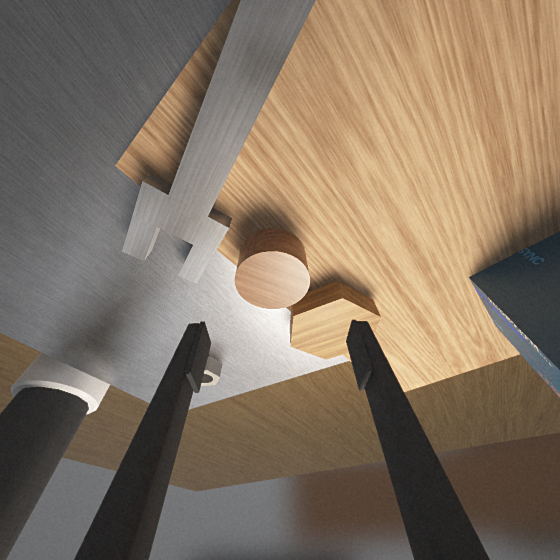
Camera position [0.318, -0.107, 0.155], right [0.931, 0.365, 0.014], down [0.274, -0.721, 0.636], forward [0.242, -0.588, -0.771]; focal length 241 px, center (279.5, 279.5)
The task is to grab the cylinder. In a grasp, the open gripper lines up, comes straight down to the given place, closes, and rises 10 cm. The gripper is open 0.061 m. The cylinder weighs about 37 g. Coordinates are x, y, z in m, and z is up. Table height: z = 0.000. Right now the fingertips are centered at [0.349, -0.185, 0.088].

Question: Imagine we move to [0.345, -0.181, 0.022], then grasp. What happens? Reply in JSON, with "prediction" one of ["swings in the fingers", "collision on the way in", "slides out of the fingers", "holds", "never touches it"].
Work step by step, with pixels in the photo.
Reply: Open fingertips: [225, 243] and [322, 242]
Their height above the table: 0.022 m
Way in: clear.
The fingers overlap it by 0.008 m from their tips.
They meet a corner or a slope.
That's too steep for friction to hold.
Answer: {"prediction": "slides out of the fingers"}

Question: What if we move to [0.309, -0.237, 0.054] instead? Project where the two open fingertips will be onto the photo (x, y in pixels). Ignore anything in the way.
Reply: [140, 324] and [237, 322]

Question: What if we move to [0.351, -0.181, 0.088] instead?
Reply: [213, 327] and [356, 325]

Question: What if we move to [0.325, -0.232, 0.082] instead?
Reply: [148, 365] and [261, 363]

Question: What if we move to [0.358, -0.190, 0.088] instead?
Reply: [227, 342] and [360, 341]

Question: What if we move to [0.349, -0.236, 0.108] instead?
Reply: [180, 425] and [303, 423]

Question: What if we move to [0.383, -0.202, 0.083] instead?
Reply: [269, 357] and [385, 356]

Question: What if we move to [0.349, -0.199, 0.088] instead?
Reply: [203, 349] and [333, 347]

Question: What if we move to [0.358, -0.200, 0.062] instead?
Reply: [228, 314] and [337, 313]
